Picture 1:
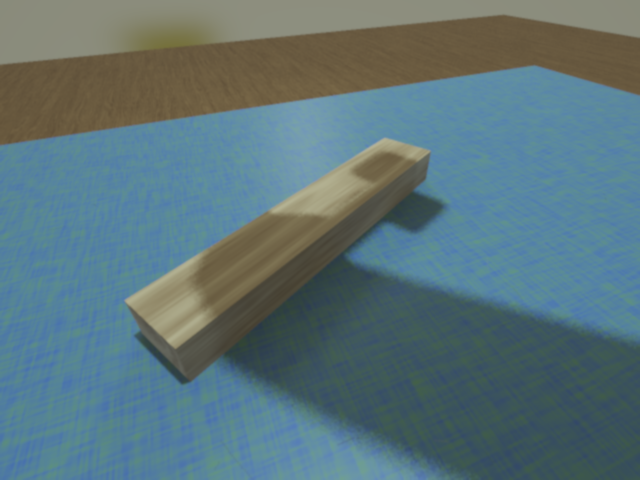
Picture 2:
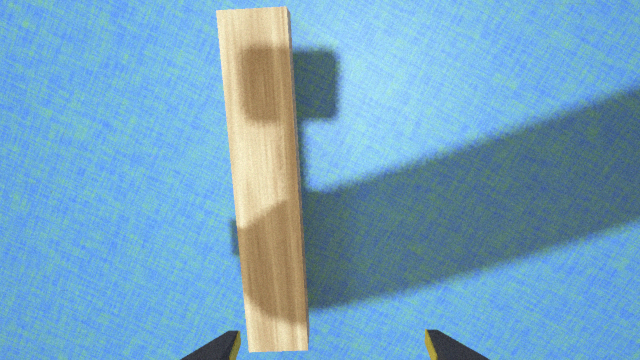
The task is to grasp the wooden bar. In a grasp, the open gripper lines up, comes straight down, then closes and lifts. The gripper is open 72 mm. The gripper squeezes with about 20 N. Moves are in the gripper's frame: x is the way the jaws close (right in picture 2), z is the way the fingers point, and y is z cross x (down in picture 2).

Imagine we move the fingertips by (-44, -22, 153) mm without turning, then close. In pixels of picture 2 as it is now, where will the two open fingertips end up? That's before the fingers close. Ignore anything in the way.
(219, 190) and (318, 189)

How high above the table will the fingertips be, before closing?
9 mm

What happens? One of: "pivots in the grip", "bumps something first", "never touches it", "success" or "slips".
success
